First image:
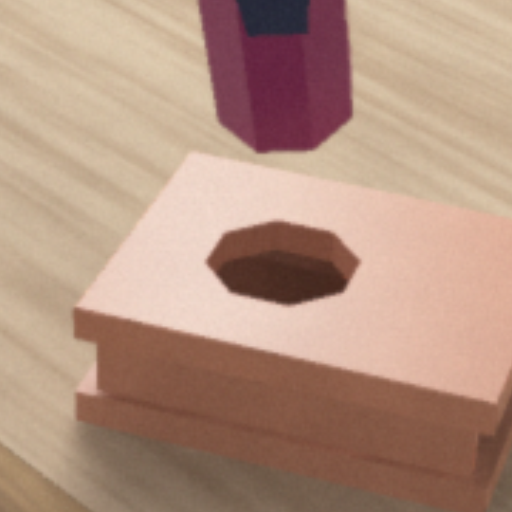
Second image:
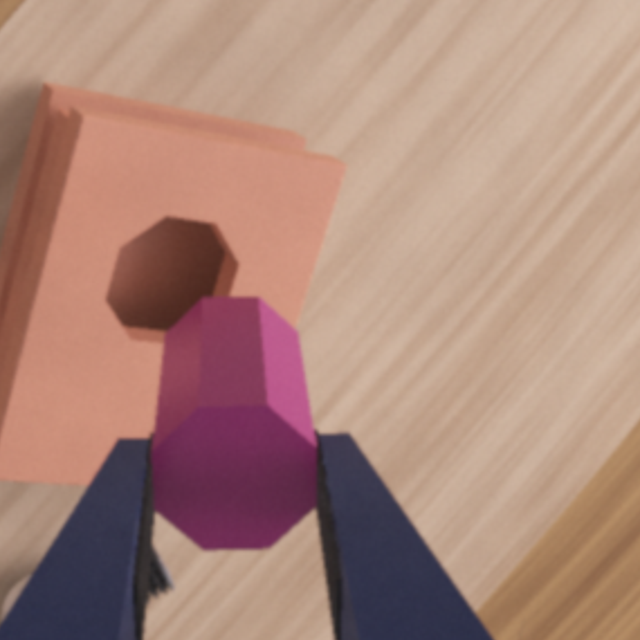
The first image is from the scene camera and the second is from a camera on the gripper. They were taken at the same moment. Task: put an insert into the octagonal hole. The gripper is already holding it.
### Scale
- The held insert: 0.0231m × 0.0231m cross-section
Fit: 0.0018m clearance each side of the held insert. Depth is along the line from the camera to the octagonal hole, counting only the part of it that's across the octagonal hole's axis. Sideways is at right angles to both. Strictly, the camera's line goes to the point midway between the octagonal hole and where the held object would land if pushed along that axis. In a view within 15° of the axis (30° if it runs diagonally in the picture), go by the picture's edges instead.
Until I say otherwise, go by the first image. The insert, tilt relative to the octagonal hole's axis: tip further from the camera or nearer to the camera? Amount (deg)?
further, 23.9°
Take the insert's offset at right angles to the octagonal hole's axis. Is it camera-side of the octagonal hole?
Yes.
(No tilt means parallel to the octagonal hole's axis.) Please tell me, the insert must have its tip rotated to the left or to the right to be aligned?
To the left.
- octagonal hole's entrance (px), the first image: [283, 261]
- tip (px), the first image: [285, 97]
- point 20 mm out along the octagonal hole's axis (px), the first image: [287, 167]
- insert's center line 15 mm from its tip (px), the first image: [279, 41]
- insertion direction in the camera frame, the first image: [-0.05, 0.80, 0.59]
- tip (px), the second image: [232, 359]
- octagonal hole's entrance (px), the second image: [173, 282]
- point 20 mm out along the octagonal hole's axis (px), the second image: [213, 323]
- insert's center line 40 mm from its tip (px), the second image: [234, 462]
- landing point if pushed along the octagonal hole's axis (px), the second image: [156, 280]
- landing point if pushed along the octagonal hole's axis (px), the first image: [277, 272]
